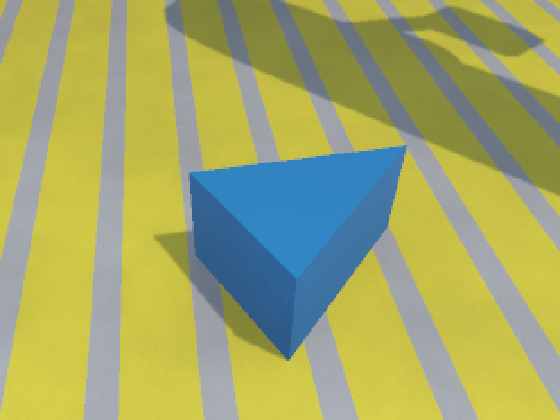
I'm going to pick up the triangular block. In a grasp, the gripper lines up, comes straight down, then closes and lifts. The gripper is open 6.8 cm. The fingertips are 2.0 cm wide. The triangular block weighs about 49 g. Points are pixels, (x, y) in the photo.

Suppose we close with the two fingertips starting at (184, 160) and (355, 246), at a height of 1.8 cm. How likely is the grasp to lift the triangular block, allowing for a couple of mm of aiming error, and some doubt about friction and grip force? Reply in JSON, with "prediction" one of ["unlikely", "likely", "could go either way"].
{"prediction": "could go either way"}
